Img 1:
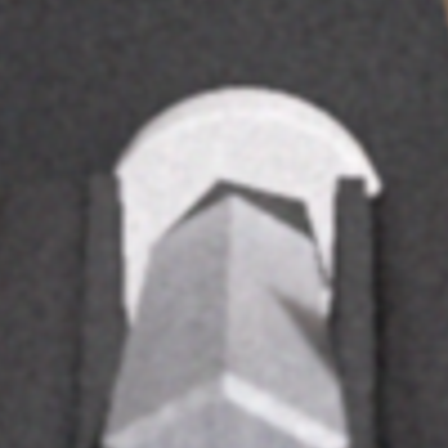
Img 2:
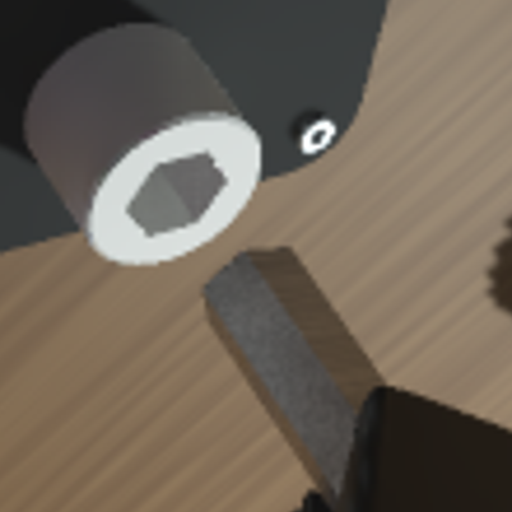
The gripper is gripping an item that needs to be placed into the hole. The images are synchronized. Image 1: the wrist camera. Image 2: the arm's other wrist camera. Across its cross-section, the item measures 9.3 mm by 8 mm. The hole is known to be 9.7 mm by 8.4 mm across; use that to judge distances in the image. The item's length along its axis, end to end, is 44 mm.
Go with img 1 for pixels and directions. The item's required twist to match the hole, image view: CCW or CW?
CCW
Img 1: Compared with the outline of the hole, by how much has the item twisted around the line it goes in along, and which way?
Clockwise, 15.7°.
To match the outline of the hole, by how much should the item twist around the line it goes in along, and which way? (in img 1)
Anticlockwise, 15.7°.
